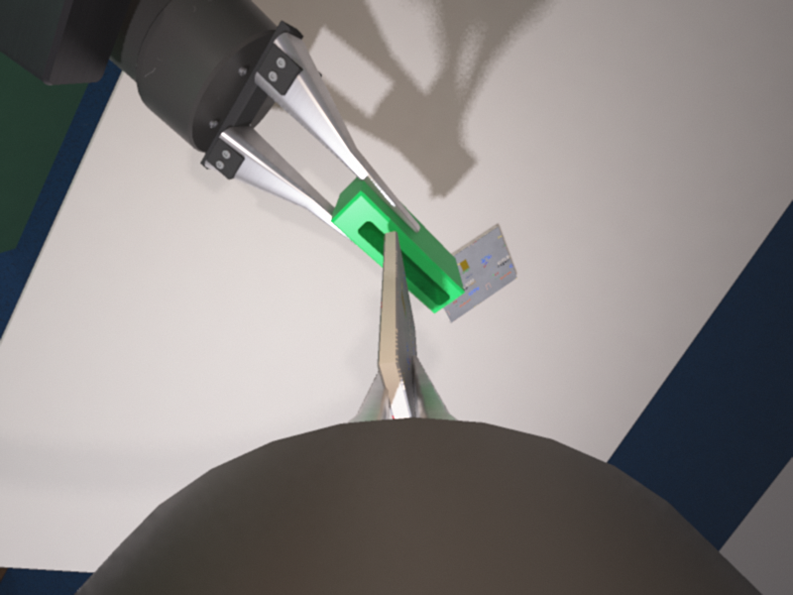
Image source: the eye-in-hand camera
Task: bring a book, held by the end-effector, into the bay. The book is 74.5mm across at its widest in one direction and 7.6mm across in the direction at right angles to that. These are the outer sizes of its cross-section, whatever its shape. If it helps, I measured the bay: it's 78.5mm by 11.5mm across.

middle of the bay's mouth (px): (406, 266)
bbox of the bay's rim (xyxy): [355, 218, 452, 306]
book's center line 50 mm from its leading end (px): (402, 339)
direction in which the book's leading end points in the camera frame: [0.00, -0.58, 0.81]
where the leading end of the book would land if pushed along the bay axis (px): (401, 277)
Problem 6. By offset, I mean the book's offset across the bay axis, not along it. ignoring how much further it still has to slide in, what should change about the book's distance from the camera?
make it closer
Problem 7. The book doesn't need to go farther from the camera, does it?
No, it doesn't.
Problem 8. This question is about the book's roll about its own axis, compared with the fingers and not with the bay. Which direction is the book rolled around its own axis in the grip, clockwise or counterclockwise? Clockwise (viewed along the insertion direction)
counterclockwise
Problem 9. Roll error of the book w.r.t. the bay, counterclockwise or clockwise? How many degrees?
clockwise, 34°
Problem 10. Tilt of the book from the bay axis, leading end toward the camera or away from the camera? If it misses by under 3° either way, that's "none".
none
